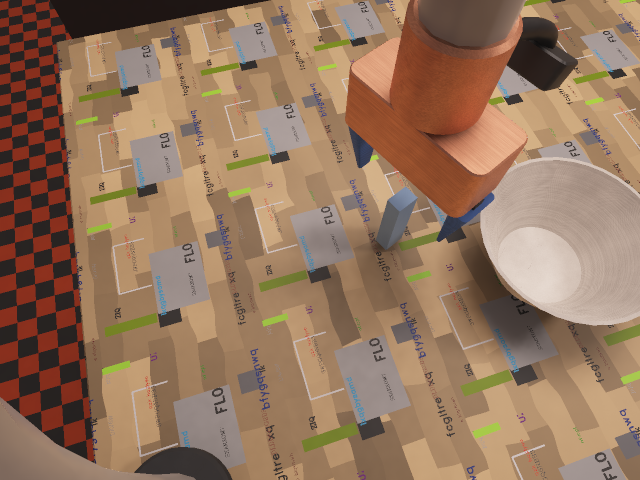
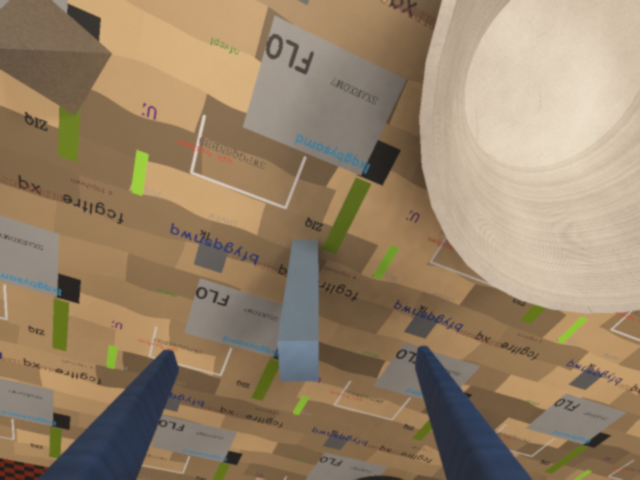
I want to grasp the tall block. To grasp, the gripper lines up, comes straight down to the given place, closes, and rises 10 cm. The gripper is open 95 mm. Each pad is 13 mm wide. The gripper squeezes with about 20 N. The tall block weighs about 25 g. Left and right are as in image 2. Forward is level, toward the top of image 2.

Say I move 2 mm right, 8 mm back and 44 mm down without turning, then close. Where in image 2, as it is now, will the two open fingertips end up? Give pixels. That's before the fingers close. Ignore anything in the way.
[216, 303] and [394, 300]

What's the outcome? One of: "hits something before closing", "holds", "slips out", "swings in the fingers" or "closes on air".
holds

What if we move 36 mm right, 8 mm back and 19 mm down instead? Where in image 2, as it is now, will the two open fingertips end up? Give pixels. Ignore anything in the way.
[274, 338] and [480, 335]

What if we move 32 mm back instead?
[191, 411] and [405, 408]

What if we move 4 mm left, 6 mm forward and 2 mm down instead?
[164, 344] and [405, 341]

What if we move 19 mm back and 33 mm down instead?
[209, 335] and [393, 332]

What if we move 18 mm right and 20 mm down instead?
[233, 324] and [443, 321]

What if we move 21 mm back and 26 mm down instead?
[205, 347] and [395, 344]

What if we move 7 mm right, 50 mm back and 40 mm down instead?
[233, 366] and [396, 363]
